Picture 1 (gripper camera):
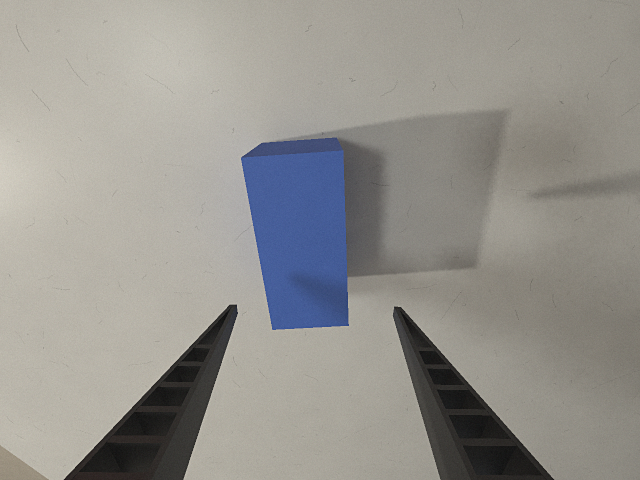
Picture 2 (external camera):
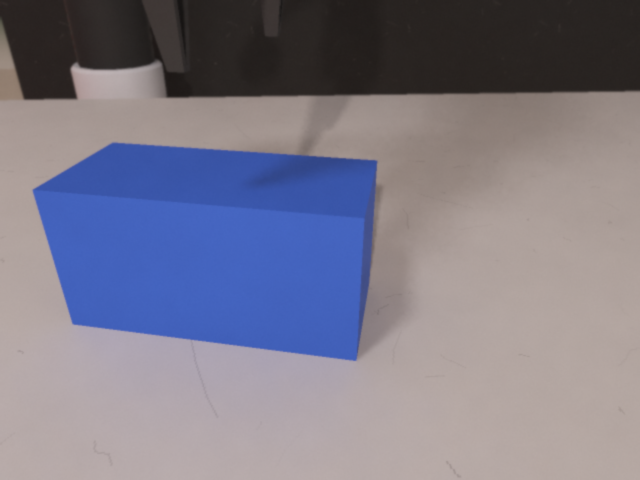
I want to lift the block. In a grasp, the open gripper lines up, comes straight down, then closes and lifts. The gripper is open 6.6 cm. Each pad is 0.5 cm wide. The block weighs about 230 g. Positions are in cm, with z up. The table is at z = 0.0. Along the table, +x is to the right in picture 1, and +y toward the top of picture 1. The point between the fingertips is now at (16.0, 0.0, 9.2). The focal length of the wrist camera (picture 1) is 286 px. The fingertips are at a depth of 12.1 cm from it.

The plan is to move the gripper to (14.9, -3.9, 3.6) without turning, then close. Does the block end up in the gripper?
Yes

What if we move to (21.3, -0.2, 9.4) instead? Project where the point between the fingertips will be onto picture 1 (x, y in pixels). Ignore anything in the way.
(442, 316)

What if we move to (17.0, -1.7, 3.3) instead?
(333, 270)

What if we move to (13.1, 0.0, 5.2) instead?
(265, 262)

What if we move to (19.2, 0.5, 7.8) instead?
(387, 281)

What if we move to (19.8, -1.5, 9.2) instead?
(402, 335)

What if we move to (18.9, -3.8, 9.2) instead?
(377, 372)

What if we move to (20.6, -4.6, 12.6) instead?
(436, 462)
